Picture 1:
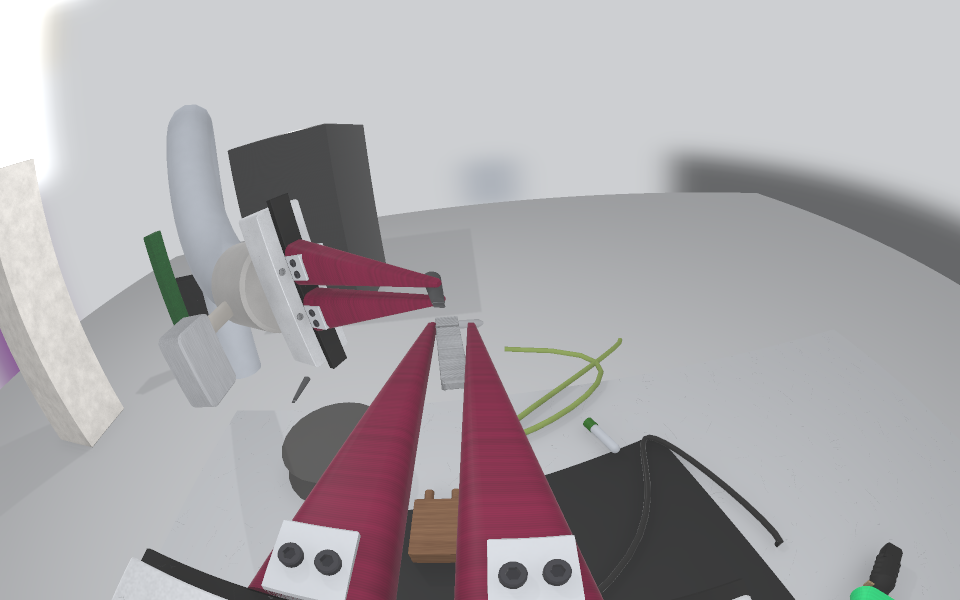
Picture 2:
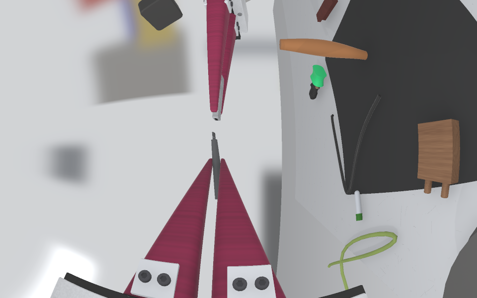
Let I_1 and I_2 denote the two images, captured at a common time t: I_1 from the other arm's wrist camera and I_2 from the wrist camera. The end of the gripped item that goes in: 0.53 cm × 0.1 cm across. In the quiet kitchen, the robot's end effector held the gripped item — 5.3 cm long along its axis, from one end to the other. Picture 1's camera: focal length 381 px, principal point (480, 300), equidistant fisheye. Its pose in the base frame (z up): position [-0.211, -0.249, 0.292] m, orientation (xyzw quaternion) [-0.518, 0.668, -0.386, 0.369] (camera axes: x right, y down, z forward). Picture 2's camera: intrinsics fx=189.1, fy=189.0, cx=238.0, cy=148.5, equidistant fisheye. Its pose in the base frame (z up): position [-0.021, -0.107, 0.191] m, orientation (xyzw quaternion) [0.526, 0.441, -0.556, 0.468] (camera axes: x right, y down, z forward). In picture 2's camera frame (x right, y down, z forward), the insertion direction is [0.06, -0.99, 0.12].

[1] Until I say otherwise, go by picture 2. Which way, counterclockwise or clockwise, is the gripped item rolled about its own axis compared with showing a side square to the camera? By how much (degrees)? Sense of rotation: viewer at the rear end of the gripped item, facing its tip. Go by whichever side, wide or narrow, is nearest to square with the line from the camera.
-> Unclear from this view: probably between 33° clockwise and 38° counterclockwise. A closer look or another angle would help.

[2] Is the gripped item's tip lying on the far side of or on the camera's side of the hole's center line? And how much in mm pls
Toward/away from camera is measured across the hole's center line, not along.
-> camera's side, 2 mm

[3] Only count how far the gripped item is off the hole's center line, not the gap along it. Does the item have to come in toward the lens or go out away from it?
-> out

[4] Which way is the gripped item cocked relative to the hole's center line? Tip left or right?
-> left

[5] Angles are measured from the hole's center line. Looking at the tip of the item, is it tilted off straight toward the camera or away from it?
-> Away

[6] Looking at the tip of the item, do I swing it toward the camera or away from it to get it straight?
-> Toward

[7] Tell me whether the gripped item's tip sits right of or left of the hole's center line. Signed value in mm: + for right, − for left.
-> -1

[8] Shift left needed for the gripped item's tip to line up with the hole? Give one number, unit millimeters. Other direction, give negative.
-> -1
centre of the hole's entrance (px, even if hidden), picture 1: (446, 321)
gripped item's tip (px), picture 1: (439, 306)
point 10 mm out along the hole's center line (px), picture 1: (444, 309)
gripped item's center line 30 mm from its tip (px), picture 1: (434, 288)
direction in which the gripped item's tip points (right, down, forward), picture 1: [0.18, 0.29, -0.94]
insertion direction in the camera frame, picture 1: [0.15, 0.46, -0.87]
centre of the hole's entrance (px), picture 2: (216, 119)
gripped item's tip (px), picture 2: (213, 132)
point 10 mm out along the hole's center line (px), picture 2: (215, 131)
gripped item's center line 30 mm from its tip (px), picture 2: (217, 169)
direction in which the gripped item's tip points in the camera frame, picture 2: [-0.12, -0.98, 0.18]
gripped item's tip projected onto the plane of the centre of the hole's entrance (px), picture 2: (214, 118)
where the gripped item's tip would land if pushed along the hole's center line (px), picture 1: (441, 320)
